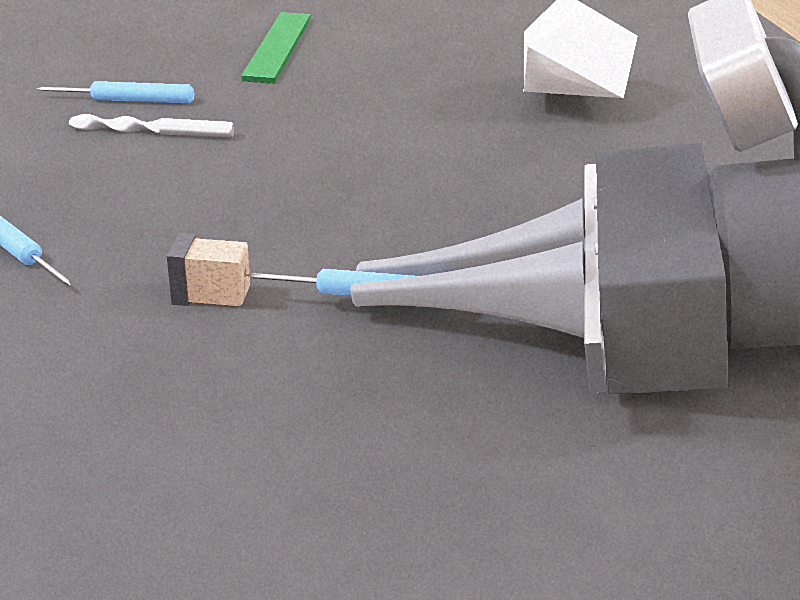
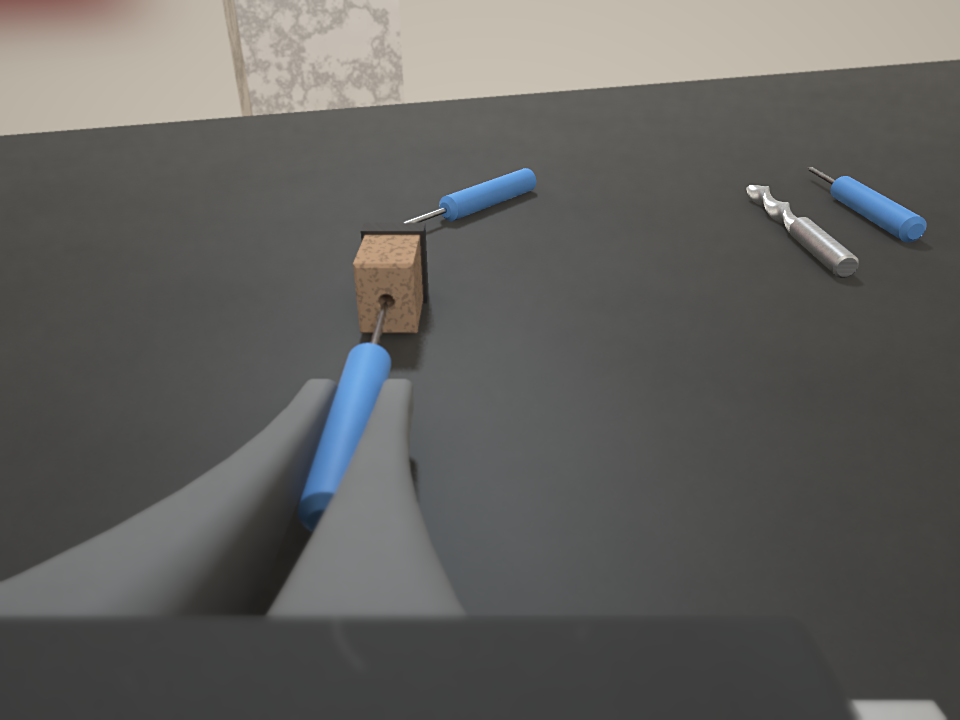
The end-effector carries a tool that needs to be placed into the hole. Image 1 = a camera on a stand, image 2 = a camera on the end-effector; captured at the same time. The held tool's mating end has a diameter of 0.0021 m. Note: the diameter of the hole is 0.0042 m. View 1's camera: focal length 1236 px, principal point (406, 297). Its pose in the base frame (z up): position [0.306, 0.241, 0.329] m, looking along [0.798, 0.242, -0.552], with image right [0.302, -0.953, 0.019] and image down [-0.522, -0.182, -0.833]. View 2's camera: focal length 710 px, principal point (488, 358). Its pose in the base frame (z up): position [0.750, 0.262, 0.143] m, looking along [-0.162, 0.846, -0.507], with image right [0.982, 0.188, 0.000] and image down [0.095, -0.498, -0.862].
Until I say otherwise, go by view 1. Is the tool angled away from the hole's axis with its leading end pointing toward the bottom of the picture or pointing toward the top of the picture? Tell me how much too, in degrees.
0°
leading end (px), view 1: (245, 275)
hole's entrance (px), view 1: (245, 274)
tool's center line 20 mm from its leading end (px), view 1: (294, 278)
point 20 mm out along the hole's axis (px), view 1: (294, 278)
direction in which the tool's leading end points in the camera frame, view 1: [-0.99, -0.08, 0.08]
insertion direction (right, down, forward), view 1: [-0.99, -0.08, 0.09]
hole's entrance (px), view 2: (386, 301)
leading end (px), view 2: (385, 302)
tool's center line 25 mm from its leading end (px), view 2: (373, 348)
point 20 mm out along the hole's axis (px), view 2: (376, 337)
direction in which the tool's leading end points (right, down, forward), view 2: [0.00, -0.51, 0.86]
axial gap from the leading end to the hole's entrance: 0.2 mm
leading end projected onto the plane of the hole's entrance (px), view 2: (386, 301)
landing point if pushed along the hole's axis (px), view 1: (245, 274)
